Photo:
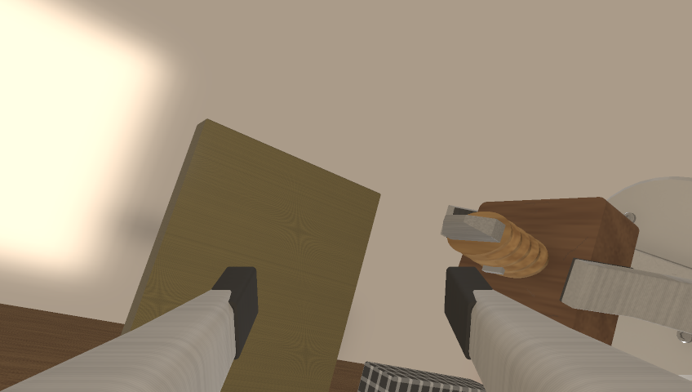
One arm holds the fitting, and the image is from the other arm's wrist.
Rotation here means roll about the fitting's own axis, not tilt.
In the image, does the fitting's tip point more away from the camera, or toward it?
toward
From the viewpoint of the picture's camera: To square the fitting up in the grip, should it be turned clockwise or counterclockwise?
clockwise
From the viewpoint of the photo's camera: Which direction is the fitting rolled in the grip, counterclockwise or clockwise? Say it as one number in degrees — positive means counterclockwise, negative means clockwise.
+17
